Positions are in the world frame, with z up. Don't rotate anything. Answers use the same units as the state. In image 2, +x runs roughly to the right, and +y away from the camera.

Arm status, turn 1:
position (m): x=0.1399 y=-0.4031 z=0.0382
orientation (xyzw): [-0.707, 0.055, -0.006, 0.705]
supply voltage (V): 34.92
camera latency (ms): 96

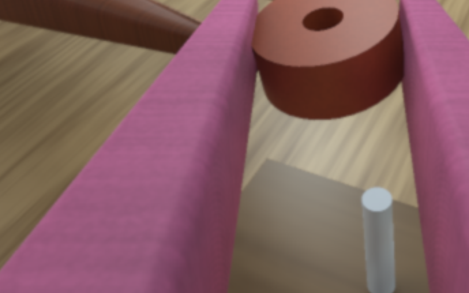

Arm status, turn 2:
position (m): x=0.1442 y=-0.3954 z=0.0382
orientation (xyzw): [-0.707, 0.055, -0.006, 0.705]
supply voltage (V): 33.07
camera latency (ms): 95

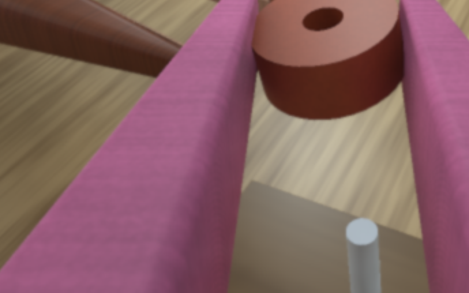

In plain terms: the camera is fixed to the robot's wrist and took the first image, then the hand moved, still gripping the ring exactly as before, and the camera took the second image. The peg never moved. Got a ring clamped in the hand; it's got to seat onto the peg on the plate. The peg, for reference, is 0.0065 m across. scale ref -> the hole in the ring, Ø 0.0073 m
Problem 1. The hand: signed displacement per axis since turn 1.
x=0.0043 y=0.0077 z=0.0000
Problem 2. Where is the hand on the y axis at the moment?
-0.3954 m
